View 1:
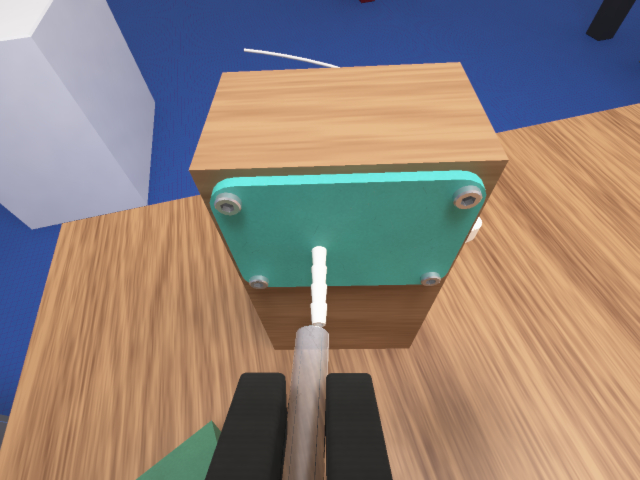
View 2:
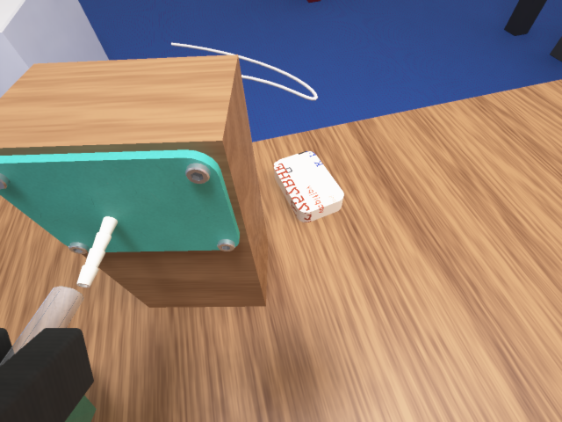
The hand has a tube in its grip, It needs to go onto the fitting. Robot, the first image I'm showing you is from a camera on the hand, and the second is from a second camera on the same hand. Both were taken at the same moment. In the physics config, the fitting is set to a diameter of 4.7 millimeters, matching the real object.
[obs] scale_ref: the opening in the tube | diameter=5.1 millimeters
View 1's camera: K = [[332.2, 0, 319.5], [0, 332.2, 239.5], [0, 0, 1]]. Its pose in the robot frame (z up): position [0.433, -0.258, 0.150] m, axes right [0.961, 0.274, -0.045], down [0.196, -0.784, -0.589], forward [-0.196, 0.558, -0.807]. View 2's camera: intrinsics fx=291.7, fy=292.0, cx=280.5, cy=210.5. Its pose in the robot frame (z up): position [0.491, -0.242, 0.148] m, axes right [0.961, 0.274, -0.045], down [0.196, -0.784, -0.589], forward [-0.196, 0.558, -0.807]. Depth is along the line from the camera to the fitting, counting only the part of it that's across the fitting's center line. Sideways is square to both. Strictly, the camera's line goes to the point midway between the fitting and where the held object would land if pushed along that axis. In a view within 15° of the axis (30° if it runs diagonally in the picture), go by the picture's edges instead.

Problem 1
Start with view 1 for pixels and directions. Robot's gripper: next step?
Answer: Swing the tube's tail end 3° right and 10° away from the camera, pivoting on its leading end. Shift the tube 0.15 cm right and 0.24 cm away from the camera. Then push it straight on.
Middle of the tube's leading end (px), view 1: [312, 333]
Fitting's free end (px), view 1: [318, 324]
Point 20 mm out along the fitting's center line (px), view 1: [318, 406]
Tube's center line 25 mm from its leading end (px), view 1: [304, 443]
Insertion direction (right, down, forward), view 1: [0.00, -0.81, 0.59]
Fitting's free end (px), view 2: [83, 285]
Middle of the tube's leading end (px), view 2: [68, 293]
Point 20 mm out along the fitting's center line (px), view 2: [53, 357]
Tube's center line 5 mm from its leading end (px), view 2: [58, 309]
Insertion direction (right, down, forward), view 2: [0.00, -0.81, 0.59]
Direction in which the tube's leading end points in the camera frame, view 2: [0.05, -0.69, 0.72]
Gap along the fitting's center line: 0.35 cm
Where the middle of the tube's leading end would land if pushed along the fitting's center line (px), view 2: [73, 282]
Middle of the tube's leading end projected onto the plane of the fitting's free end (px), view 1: [313, 321]
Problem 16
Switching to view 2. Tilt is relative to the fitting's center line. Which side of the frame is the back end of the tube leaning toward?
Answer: Left
